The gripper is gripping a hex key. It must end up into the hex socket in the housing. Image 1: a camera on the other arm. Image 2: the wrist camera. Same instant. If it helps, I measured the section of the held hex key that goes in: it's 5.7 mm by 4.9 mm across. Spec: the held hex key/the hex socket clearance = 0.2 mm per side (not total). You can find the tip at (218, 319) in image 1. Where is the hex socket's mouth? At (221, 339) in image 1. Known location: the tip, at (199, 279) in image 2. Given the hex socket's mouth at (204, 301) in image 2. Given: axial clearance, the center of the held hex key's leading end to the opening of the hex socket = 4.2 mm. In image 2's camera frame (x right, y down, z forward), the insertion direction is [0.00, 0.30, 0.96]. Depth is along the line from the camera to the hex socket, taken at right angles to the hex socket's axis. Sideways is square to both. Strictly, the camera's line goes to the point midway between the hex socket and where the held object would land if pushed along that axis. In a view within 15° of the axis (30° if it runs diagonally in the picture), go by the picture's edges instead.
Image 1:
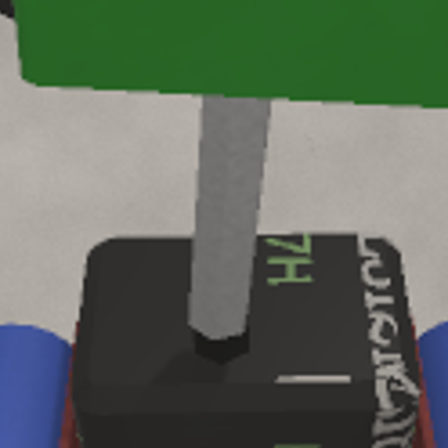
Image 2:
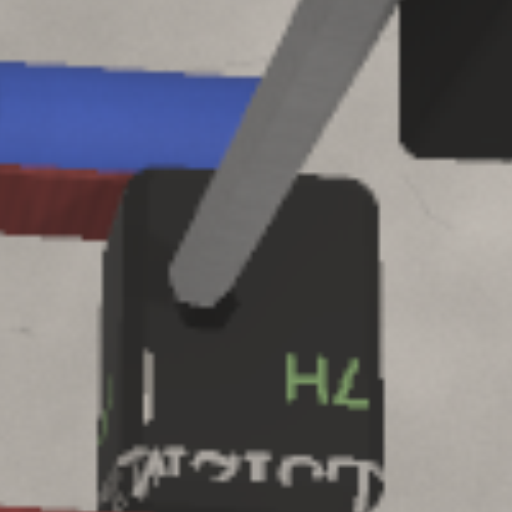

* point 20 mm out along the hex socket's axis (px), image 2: (252, 202)
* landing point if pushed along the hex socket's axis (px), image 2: (190, 298)

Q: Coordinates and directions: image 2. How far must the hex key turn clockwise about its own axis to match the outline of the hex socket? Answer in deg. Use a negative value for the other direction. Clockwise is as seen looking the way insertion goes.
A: -10
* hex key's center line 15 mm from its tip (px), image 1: (229, 196)
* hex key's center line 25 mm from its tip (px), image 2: (257, 171)
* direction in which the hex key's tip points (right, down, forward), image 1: [-0.08, 0.70, 0.71]
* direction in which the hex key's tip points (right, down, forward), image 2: [0.02, 0.21, 0.98]
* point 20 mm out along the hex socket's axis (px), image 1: (214, 176)

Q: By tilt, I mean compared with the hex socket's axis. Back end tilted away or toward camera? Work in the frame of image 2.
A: toward

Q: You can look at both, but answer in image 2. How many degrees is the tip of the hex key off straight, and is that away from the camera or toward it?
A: 5°, away from the camera
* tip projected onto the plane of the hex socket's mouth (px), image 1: (219, 350)

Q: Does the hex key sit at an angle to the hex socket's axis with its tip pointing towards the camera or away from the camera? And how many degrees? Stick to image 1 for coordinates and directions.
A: 1° away
